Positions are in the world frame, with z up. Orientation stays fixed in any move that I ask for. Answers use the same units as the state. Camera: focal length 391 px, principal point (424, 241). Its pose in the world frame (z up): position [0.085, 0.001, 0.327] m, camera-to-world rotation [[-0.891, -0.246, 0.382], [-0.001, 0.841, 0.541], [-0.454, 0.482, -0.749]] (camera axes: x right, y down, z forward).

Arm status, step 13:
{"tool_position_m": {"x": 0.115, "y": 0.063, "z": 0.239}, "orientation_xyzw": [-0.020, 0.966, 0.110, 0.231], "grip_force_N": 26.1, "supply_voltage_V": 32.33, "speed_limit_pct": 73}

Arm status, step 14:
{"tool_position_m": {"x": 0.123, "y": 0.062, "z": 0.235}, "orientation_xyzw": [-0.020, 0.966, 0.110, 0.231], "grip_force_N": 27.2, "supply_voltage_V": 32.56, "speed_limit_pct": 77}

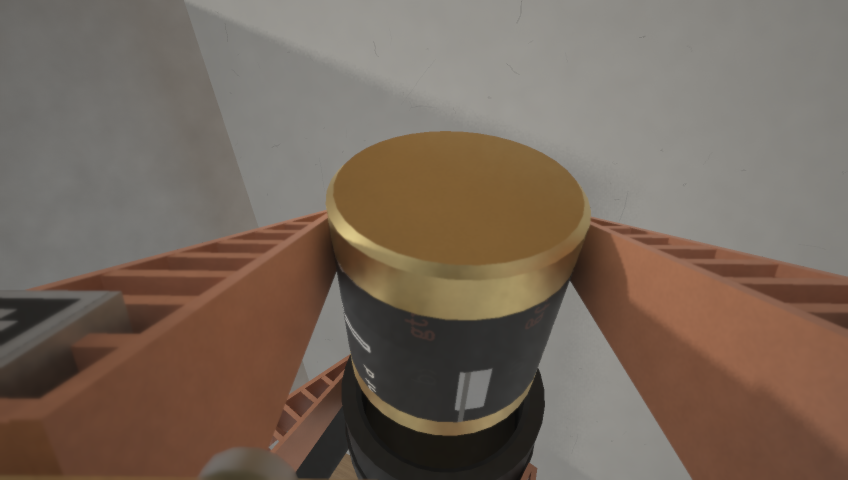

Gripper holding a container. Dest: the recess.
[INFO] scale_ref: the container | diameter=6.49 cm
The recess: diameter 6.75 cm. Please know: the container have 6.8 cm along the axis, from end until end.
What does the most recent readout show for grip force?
27.2 N
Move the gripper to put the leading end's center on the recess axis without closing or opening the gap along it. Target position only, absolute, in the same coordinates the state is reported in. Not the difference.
{"x": 0.124, "y": 0.062, "z": 0.231}
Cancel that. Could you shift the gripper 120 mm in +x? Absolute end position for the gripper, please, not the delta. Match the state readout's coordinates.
{"x": 0.243, "y": 0.062, "z": 0.235}
